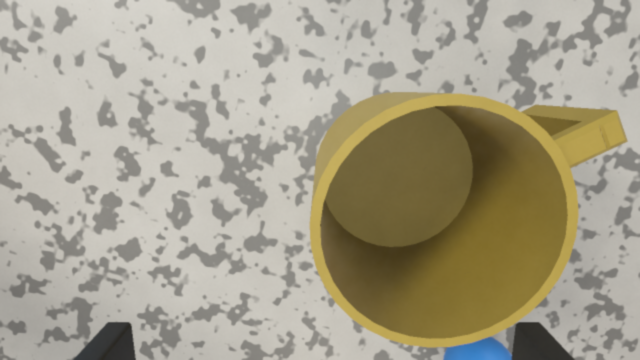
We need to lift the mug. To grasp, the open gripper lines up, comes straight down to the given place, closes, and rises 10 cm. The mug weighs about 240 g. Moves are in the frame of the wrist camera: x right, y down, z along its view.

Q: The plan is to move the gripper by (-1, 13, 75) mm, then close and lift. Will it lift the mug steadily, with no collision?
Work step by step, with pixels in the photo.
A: Open fingertips: (216, 306) and (424, 306)
Their height above the table: 55 mm
Way in: a finger hits the mug at (449, 335).
Answer: No.

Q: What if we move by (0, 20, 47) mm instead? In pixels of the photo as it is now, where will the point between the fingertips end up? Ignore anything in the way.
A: (322, 351)

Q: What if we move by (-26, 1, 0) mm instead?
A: (212, 355)

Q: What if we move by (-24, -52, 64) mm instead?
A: (262, 154)

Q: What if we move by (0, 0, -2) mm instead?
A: (323, 356)

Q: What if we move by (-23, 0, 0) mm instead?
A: (227, 352)

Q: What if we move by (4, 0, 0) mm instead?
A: (339, 352)
